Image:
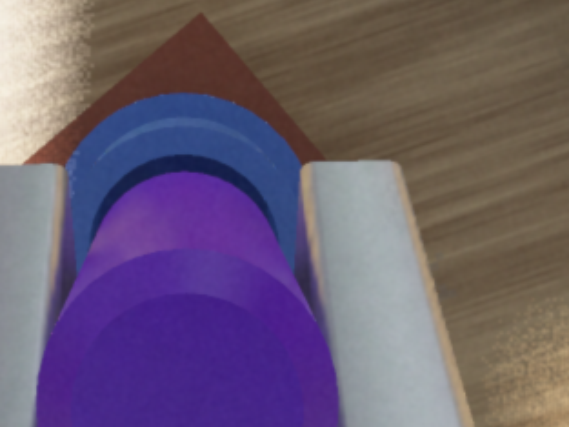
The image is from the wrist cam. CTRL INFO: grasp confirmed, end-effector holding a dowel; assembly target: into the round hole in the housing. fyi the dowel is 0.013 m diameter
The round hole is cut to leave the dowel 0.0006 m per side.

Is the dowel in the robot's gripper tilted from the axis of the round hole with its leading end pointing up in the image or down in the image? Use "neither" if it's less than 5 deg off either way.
neither
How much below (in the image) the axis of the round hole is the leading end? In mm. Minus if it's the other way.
0.1
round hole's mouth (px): (183, 250)
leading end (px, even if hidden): (185, 263)
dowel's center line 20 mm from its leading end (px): (185, 315)
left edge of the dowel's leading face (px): (115, 263)
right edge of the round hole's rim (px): (279, 250)
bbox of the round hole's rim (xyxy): [88, 154, 279, 347]
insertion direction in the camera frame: [0.03, 0.07, 1.00]
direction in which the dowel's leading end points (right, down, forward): [0.03, 0.07, 1.00]
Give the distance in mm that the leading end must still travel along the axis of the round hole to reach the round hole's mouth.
Unclear when looking along the axis: roughly 0 to 8 mm. A look from the side would settle it.
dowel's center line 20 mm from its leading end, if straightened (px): (185, 314)
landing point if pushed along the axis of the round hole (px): (184, 251)
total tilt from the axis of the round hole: 0.1 deg
